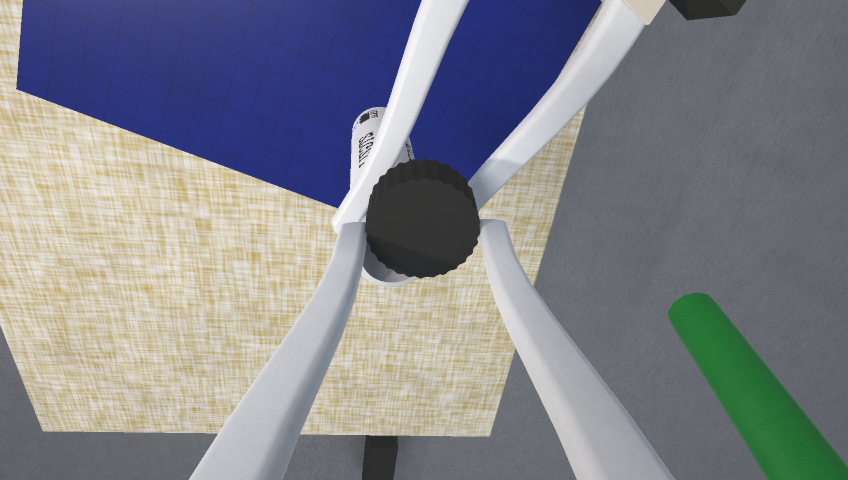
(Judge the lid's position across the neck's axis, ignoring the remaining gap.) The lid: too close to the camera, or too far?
Too close
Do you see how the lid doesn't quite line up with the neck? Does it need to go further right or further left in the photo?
It needs to go further left.
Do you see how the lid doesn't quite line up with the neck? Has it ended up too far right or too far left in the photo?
It's ended up too far right.
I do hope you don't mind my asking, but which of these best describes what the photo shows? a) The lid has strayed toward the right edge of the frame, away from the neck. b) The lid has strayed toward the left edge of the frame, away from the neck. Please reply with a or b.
a
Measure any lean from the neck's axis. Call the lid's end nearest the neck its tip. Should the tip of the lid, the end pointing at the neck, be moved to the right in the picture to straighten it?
No
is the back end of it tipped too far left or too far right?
left
